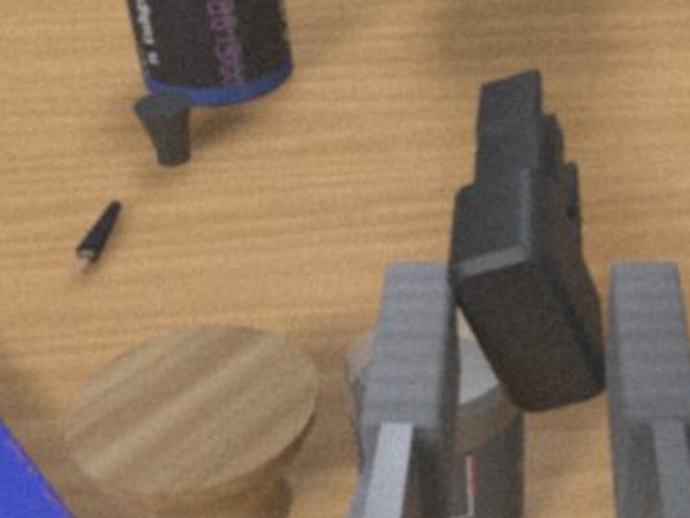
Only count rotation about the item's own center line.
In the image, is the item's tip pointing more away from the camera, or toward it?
away

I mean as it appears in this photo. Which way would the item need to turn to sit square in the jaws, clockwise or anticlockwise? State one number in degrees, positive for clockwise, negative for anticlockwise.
19

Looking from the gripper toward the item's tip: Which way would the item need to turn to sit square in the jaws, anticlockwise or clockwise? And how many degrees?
clockwise, 19°

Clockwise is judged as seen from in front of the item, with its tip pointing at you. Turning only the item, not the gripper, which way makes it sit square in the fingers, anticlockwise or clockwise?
anticlockwise
